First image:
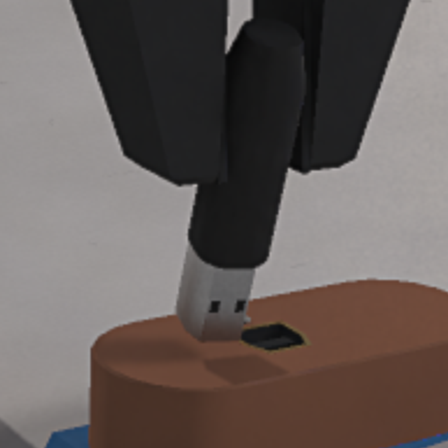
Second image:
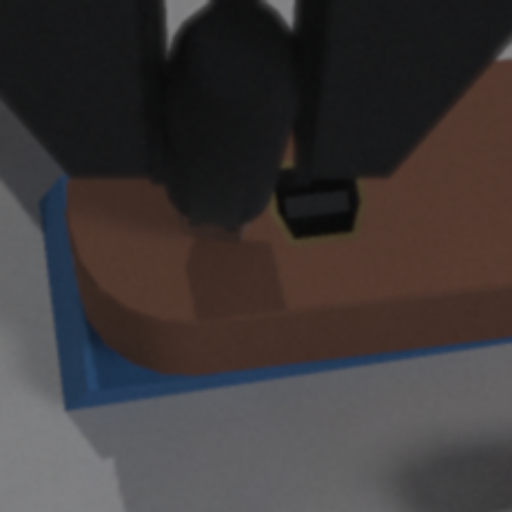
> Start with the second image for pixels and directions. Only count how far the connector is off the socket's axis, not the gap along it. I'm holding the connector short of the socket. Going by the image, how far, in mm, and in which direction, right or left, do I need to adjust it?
10 mm, right
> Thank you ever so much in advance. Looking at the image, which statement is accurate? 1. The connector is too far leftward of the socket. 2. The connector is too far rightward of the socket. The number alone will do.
1
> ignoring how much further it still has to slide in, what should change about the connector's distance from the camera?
make it farther
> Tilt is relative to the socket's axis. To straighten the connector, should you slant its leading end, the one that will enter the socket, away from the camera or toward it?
toward
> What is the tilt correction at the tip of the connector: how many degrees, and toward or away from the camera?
13° toward the camera
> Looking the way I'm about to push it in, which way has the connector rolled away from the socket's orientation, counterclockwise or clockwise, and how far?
Clockwise, 15°.
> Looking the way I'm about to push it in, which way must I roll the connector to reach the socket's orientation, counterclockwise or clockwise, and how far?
Counterclockwise, 15°.
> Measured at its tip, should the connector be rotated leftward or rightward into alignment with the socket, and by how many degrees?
Rightward, 3°
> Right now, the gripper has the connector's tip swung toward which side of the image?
Left
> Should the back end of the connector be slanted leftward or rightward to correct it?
It should be slanted leftward.
